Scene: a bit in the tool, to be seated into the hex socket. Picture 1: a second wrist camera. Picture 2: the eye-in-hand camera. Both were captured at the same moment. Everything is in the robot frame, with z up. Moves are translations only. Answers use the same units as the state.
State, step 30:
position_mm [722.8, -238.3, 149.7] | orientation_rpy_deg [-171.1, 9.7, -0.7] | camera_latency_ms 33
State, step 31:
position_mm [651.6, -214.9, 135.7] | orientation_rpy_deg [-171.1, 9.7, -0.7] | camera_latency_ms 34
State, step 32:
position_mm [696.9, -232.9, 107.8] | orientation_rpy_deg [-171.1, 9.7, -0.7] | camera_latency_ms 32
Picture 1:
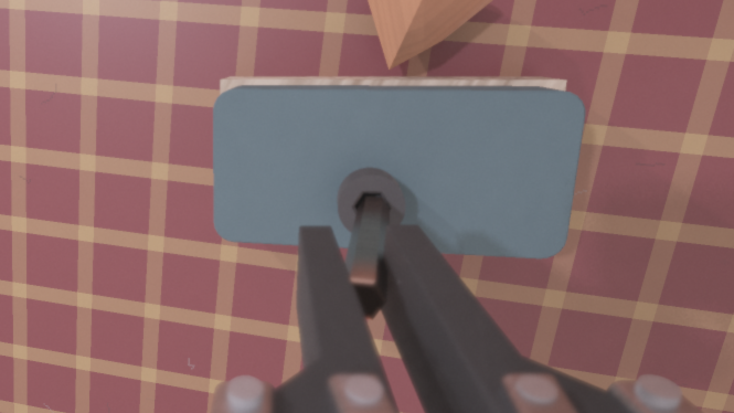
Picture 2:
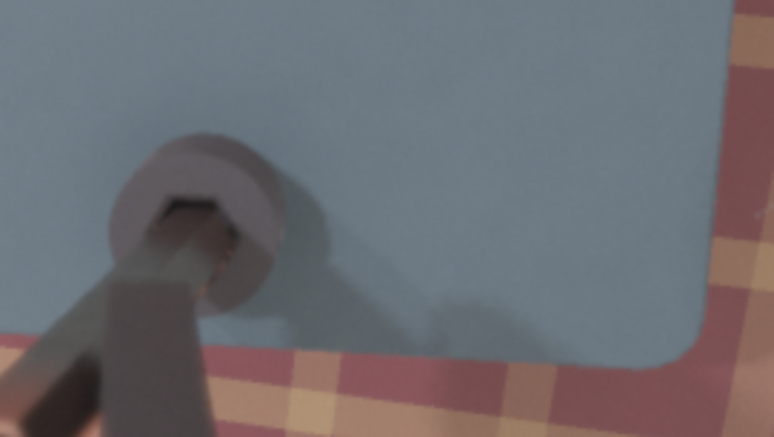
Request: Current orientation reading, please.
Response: [-171.1, 9.7, -0.7]

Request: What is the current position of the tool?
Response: [696.9, -232.9, 107.8]

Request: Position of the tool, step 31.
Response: [651.6, -214.9, 135.7]
